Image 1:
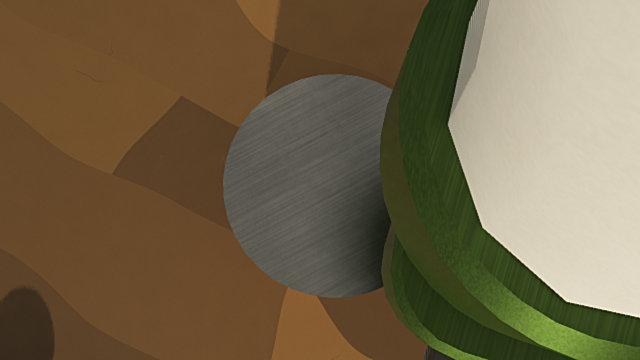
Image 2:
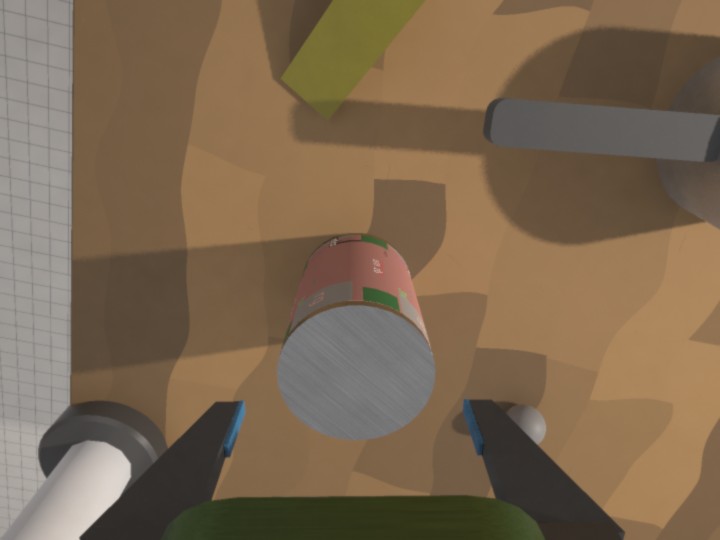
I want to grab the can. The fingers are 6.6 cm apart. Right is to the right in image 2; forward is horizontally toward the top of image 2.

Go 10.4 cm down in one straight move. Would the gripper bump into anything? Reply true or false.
false
